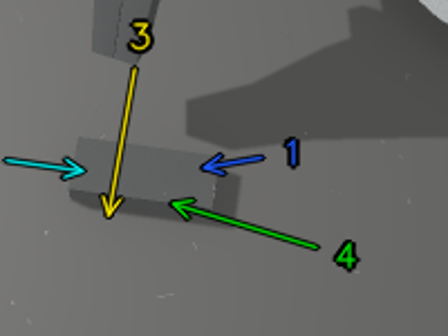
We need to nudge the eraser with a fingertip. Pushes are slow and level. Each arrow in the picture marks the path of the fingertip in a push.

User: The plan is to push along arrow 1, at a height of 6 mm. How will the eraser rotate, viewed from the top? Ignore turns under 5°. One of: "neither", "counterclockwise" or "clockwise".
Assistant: neither
